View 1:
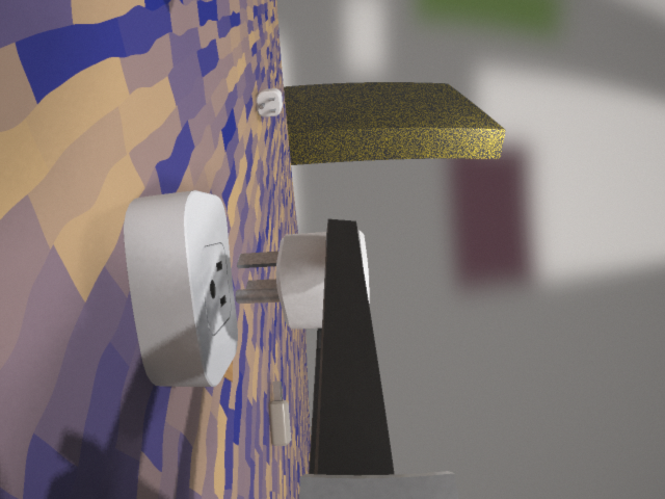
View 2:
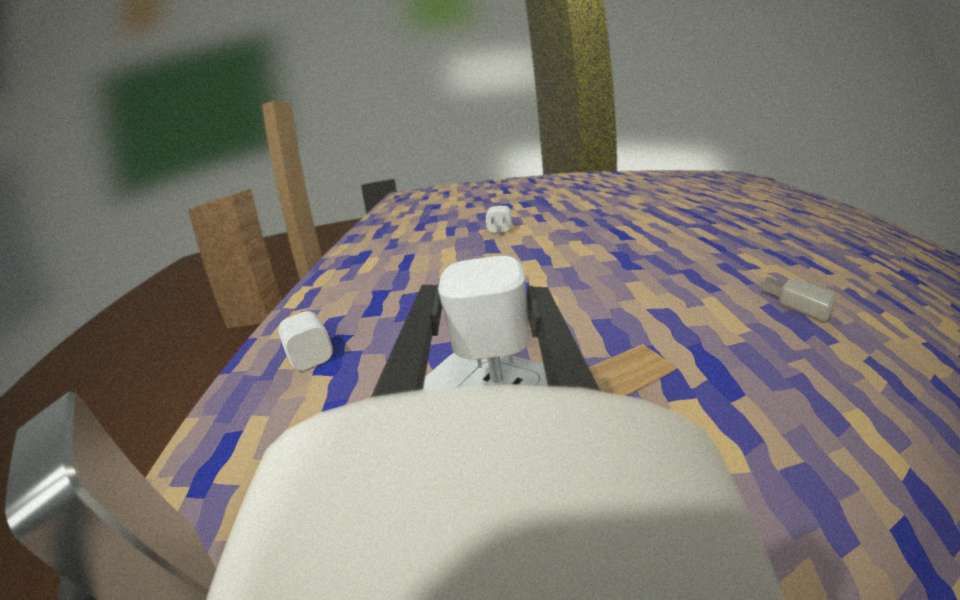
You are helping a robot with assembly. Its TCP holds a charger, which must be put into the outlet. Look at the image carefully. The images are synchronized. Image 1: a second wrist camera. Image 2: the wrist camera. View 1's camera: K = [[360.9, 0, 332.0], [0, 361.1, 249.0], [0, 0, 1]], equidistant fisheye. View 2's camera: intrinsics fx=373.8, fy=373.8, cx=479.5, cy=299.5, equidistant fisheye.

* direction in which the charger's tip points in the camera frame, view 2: [0.15, 0.86, 0.49]
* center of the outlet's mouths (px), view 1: (217, 286)
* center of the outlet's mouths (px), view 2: (496, 386)

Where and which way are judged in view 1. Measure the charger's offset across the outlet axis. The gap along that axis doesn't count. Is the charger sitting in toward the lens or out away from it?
out

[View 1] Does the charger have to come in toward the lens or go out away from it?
in
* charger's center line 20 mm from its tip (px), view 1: (296, 281)
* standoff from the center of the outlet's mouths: 8 mm
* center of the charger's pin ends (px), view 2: (496, 369)

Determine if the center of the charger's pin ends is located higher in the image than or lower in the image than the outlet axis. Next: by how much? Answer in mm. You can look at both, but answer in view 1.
0 mm
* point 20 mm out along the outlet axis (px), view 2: (492, 345)
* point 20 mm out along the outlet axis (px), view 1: (274, 282)

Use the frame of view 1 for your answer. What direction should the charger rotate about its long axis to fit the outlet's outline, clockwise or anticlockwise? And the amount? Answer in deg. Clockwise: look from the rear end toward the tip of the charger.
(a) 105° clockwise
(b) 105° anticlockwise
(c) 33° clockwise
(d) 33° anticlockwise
c

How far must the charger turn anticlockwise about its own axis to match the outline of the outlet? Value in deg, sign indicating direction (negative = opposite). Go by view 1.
-33
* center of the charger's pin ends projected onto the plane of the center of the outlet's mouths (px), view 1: (218, 286)
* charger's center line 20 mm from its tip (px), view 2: (489, 328)
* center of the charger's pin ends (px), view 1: (240, 284)
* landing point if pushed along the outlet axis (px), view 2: (497, 385)

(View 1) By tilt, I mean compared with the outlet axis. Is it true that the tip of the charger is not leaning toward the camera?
Yes

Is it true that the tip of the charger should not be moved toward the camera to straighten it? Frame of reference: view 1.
No
